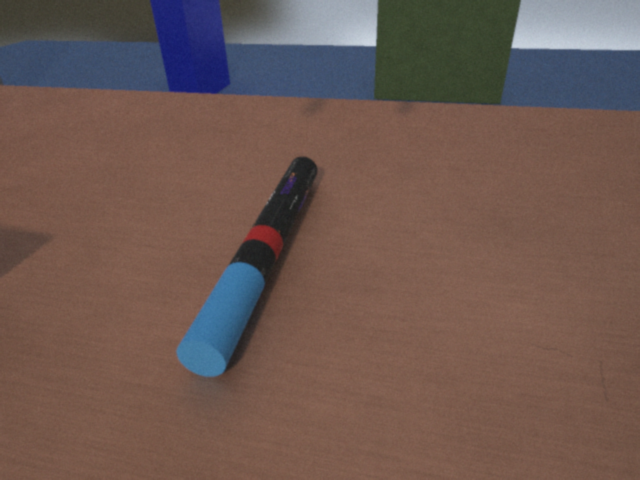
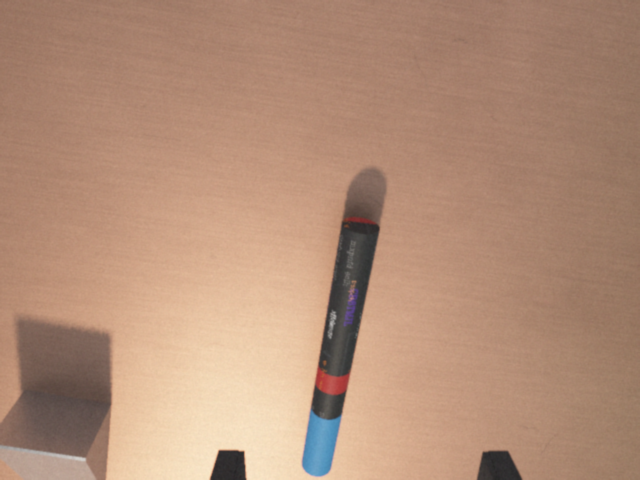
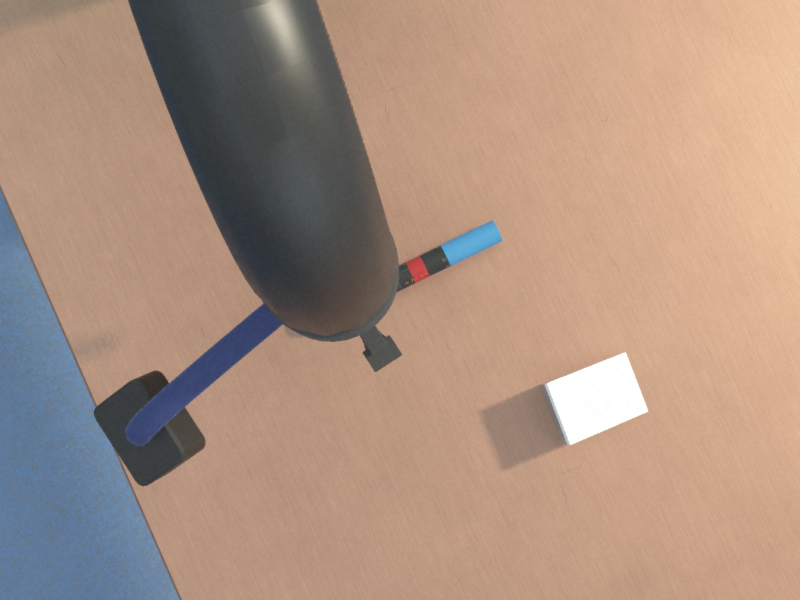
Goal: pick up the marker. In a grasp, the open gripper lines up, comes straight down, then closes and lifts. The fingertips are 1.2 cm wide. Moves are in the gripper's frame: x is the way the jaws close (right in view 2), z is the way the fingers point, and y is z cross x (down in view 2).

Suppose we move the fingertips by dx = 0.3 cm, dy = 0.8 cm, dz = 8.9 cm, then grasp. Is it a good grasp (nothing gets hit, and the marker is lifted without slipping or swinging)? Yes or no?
No

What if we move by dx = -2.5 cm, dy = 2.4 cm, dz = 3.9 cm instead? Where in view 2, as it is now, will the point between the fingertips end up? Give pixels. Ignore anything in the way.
[278, 421]
